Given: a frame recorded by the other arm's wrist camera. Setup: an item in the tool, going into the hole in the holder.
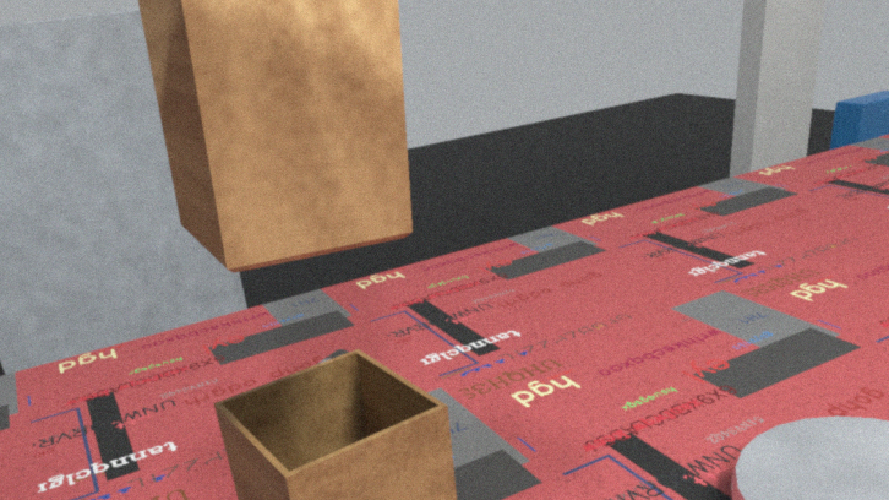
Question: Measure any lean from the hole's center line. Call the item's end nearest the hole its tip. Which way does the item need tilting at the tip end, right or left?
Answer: Right

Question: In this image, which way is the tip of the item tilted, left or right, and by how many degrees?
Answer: Left, 3 degrees

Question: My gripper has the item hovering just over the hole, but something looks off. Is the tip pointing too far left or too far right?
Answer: Too far left.

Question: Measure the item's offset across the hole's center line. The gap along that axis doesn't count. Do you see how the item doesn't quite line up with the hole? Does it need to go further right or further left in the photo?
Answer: It needs to go further right.

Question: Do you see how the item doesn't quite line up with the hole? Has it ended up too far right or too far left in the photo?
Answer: It's ended up too far left.
